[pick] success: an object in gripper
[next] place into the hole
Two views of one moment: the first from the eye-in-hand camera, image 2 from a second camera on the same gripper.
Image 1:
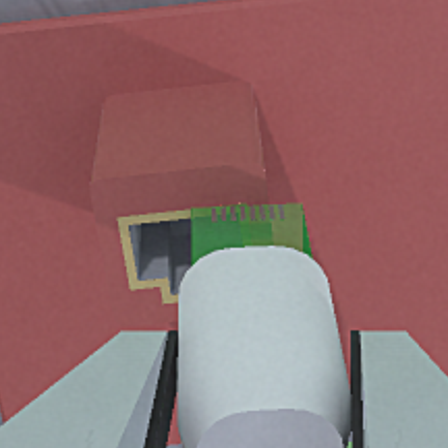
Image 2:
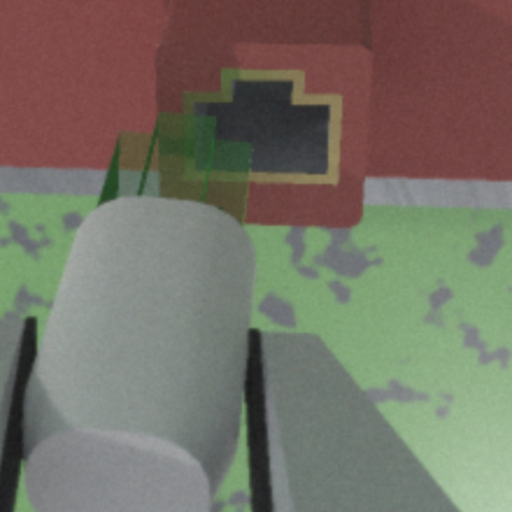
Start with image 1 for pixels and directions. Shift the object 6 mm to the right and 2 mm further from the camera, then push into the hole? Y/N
No. That move goes the wrong way. Turn the object 4 degrees anticlockwise, as seen from its rear end. Move the object 6 mm to the left and 2 mm further from the camera. Then guide it straight in.
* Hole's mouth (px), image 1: (187, 247)
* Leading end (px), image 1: (247, 232)
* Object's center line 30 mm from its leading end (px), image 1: (262, 382)
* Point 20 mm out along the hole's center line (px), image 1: (188, 339)
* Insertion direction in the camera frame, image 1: [-0.10, -0.51, 0.86]
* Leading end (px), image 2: (184, 168)
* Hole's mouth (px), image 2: (261, 138)
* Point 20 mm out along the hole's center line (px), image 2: (247, 260)
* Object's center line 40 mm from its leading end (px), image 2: (120, 471)
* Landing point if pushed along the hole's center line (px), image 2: (186, 156)
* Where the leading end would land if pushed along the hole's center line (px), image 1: (246, 223)
